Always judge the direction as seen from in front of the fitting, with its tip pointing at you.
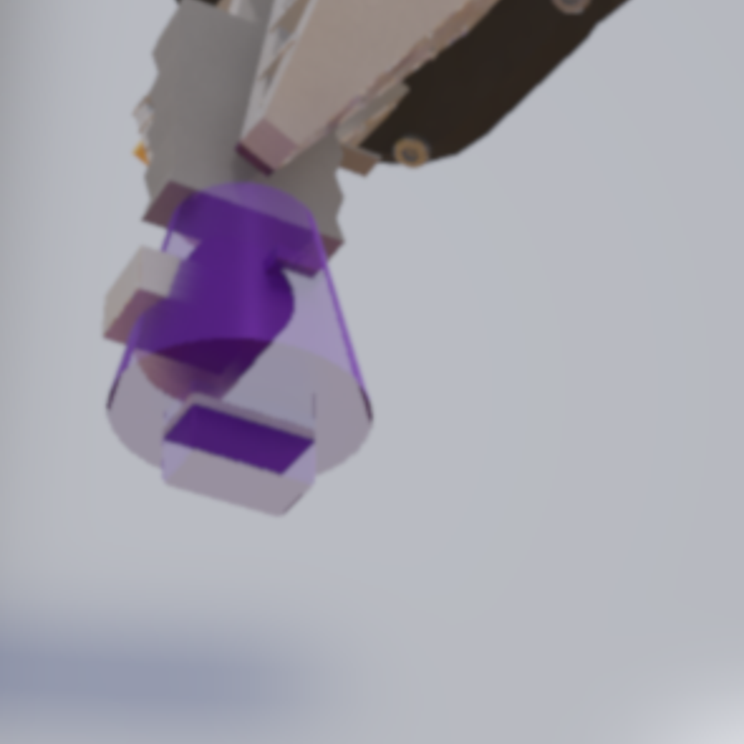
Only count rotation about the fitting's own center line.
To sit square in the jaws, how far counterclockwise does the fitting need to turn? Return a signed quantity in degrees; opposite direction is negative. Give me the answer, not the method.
-5
